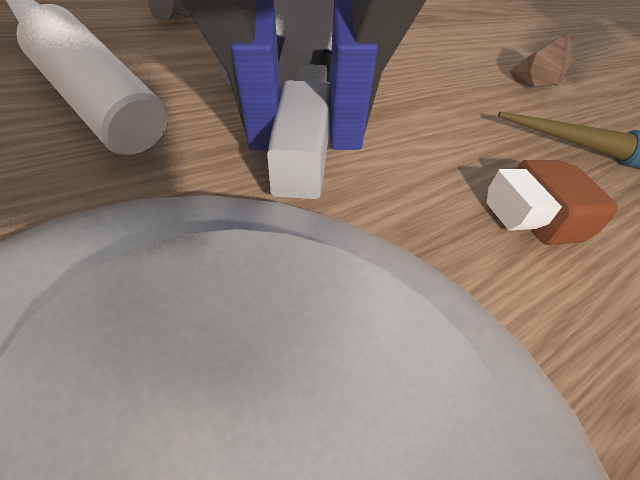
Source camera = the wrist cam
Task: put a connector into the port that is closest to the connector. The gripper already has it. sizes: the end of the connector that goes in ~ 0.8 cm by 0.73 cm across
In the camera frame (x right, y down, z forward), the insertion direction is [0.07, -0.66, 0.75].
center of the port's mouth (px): (325, 65)
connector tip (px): (312, 78)
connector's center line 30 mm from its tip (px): (299, 151)
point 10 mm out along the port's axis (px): (322, 81)
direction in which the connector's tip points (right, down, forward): [0.09, -0.74, 0.66]
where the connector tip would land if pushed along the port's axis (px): (314, 63)
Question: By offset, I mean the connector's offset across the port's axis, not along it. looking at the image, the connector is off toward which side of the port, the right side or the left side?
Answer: the left side
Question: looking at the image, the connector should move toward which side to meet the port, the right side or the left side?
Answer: the right side
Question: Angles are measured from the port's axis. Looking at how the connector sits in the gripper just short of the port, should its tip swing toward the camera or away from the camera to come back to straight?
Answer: Its tip should swing 7° away from the camera.
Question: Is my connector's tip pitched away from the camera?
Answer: No.
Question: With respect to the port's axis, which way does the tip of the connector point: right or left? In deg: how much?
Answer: right, 1°
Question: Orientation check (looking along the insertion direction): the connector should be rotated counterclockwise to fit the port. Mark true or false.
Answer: False
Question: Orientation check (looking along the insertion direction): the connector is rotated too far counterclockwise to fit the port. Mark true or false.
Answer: True
